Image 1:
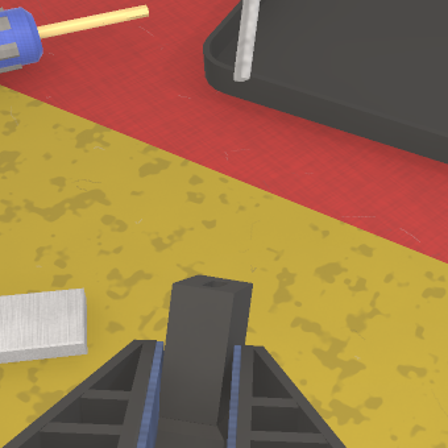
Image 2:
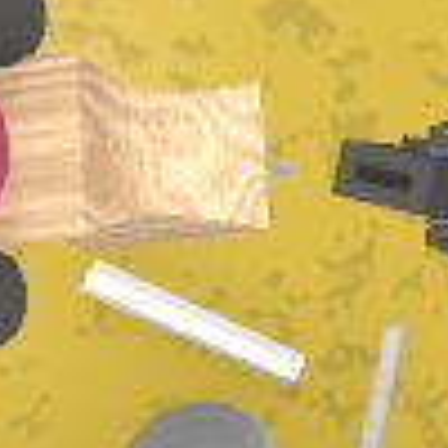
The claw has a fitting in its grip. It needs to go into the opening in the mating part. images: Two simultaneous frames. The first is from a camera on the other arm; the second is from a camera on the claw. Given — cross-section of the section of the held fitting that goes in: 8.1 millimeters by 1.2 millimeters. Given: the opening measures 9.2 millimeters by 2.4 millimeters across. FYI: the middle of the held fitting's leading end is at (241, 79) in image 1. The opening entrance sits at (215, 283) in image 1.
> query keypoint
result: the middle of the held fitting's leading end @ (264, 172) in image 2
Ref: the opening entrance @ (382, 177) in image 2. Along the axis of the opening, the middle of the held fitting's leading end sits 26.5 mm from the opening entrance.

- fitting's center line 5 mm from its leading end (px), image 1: (246, 39)
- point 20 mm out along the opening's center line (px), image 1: (234, 131)
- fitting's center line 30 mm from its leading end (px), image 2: (72, 162)
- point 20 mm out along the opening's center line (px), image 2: (296, 173)
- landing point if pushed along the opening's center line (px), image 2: (383, 177)
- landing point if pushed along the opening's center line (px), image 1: (215, 283)
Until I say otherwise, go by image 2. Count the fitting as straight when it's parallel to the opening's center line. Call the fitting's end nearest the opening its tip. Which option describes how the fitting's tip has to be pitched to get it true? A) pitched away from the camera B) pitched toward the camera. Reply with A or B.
B
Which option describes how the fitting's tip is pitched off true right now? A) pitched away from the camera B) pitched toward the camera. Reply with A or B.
A
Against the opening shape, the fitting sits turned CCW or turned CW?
CCW
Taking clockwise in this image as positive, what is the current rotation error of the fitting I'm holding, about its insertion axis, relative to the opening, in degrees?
-18°
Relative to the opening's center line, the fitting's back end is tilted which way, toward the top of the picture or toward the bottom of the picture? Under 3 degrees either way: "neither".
neither
